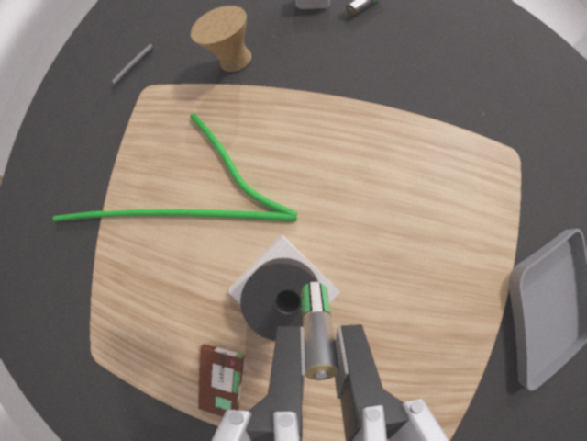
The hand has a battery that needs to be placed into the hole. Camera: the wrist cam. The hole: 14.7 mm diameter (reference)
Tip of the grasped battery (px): [314, 291]
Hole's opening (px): [288, 302]
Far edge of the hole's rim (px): [288, 313]
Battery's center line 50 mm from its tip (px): [321, 373]
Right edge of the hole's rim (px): [299, 301]
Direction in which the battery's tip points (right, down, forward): [0.00, -0.45, 0.90]
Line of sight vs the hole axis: 18°
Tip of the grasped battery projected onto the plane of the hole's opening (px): [312, 283]
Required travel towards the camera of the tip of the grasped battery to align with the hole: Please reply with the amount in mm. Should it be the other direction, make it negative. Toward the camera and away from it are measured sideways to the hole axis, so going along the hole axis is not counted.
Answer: -12
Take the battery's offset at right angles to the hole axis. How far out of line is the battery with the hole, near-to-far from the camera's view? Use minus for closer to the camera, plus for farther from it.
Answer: -12 mm
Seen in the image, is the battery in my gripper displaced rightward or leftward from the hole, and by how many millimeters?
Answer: Rightward, 15 mm
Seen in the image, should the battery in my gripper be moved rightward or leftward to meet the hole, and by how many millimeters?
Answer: Leftward, 15 mm
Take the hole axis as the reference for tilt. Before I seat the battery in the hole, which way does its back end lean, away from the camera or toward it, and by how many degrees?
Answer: Away from the camera, by 27 degrees.
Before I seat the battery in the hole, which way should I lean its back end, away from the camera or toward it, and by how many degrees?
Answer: Toward the camera, by 27 degrees.
